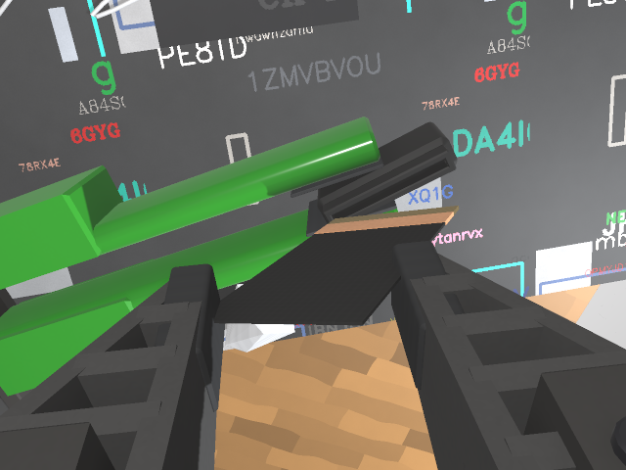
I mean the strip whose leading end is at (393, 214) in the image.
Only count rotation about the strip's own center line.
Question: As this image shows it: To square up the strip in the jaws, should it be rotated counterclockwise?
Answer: No
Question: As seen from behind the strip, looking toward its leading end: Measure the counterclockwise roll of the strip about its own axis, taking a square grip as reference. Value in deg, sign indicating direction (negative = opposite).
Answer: 9.4
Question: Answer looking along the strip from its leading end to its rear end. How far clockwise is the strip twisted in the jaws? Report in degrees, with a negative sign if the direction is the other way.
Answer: 9.4
